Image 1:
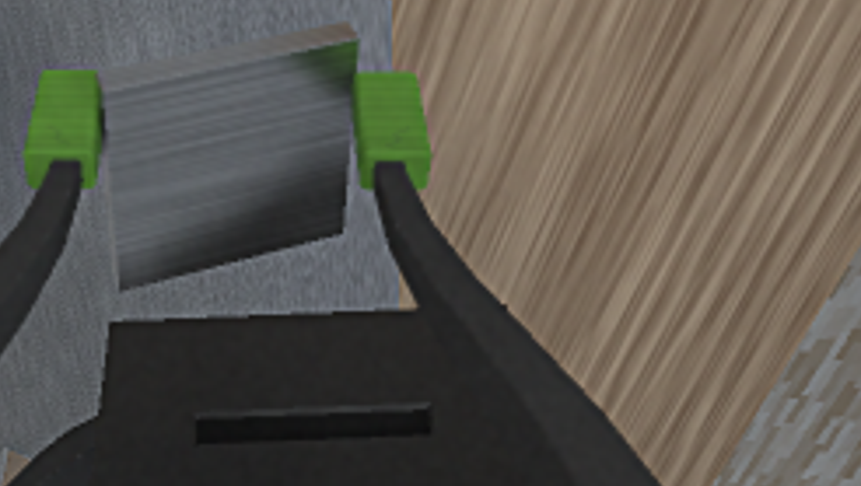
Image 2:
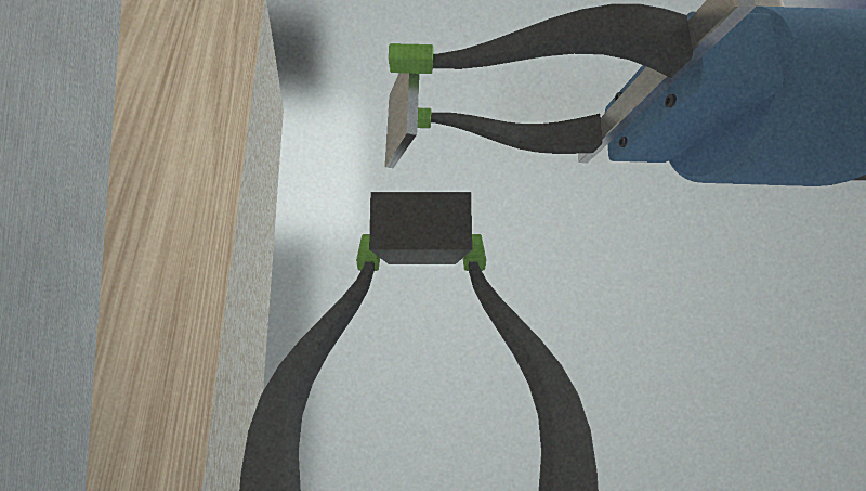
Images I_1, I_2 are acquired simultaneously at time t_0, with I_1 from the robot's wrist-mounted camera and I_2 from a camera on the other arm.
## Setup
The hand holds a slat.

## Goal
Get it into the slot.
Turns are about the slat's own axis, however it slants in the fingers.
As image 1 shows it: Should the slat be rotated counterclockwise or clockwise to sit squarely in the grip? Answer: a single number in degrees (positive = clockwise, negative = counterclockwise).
19
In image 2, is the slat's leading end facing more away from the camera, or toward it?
toward
